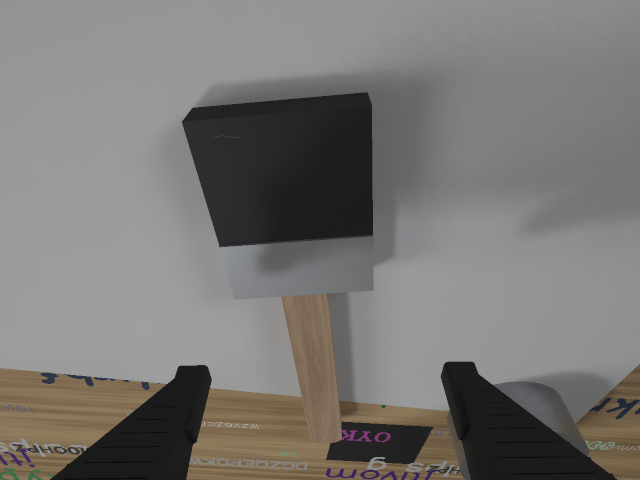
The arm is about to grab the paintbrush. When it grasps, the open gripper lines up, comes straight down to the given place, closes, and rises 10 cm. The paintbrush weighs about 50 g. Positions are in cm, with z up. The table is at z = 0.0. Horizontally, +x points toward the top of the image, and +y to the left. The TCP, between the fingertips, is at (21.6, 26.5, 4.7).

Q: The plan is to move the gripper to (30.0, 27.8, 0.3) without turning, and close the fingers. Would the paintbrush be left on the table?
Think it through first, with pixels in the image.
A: Open fingertips: (146, 59) and (408, 53)
Their height above the table: 0.3 cm
Way in: clear.
Between the pads: nothing. They close 0.8 cm to the side of it.
Answer: Yes

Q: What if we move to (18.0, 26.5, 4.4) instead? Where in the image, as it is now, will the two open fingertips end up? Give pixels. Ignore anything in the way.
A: (227, 423) and (422, 420)

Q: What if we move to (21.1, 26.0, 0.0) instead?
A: (246, 283) and (422, 280)

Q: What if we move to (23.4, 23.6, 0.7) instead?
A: (301, 249) and (500, 245)

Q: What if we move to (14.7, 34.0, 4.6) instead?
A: (60, 468) and (233, 466)

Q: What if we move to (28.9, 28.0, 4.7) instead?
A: (77, 162) and (431, 156)

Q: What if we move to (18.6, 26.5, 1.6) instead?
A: (237, 352) and (411, 349)
